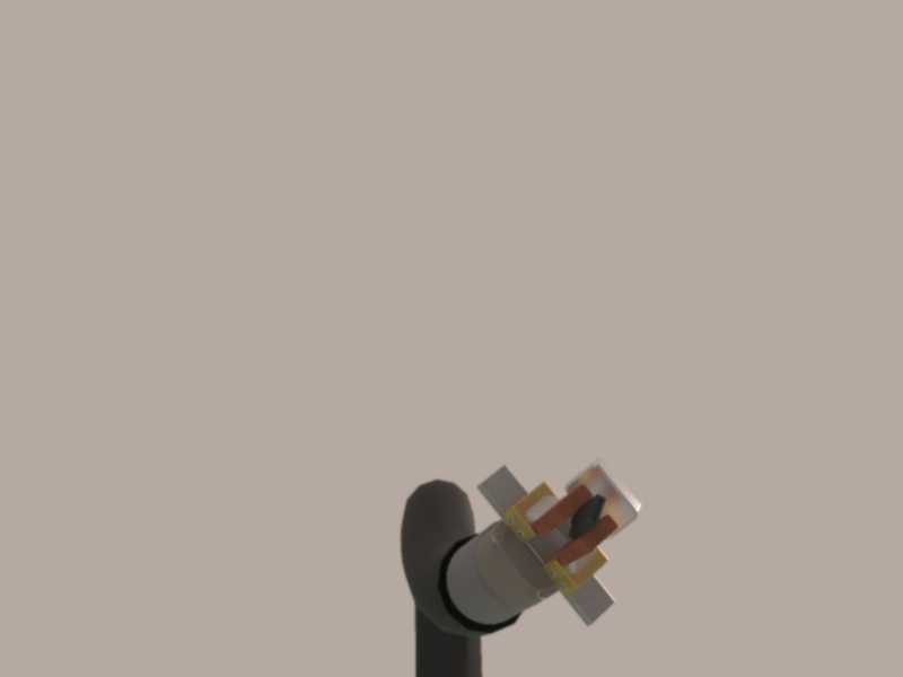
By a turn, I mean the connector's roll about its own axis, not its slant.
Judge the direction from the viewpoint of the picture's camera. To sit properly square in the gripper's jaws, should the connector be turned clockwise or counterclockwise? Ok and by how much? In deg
Clockwise, 26°
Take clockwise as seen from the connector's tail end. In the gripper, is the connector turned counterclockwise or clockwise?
Clockwise
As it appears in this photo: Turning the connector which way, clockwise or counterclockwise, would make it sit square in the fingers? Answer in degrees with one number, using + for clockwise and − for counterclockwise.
+26
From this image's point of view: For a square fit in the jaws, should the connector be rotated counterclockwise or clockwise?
Clockwise
